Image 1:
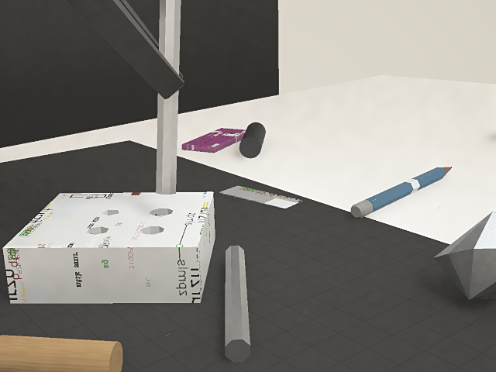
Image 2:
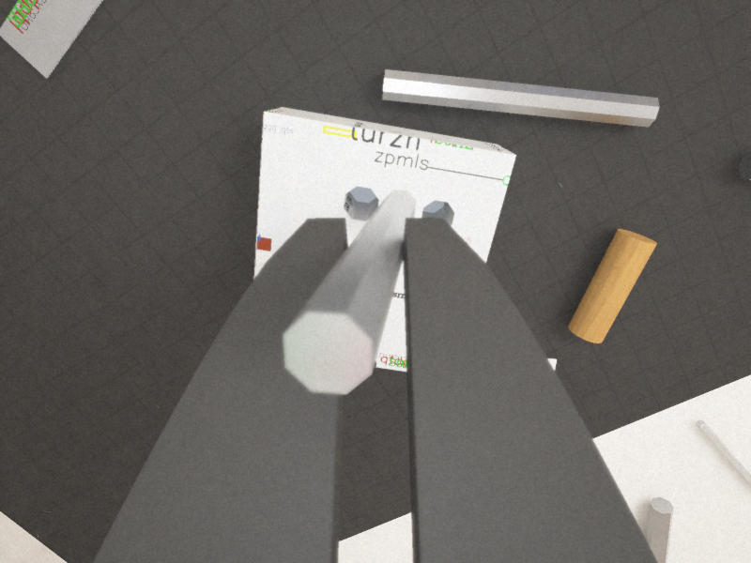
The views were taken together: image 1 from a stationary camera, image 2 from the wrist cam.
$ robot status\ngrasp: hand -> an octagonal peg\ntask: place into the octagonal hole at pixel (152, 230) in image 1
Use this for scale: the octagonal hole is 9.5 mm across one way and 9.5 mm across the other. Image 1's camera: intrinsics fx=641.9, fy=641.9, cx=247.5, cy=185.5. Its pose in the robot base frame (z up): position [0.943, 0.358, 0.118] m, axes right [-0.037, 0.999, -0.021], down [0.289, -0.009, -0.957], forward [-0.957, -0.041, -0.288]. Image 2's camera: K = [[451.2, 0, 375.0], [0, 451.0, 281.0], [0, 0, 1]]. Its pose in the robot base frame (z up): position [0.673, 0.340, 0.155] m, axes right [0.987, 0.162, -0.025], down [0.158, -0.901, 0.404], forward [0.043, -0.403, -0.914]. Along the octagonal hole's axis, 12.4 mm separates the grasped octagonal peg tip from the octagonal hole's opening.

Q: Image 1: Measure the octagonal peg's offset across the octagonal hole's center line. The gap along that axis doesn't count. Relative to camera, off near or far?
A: Far
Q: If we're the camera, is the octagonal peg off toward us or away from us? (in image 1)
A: away from us
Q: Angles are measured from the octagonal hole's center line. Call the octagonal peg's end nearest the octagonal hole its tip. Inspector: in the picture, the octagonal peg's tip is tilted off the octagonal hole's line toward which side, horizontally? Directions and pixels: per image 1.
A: Left
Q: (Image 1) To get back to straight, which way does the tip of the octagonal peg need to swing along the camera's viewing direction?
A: Away from the camera
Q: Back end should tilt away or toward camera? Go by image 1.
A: toward
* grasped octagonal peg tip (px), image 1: (165, 192)
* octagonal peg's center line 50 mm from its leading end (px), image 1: (168, 74)
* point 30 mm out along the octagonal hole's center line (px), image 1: (147, 160)
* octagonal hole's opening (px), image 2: (437, 216)
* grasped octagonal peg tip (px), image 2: (399, 205)
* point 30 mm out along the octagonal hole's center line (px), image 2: (450, 251)
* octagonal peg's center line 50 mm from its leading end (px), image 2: (374, 258)
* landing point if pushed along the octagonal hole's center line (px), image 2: (398, 195)
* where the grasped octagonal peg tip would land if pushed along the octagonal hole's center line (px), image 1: (167, 219)
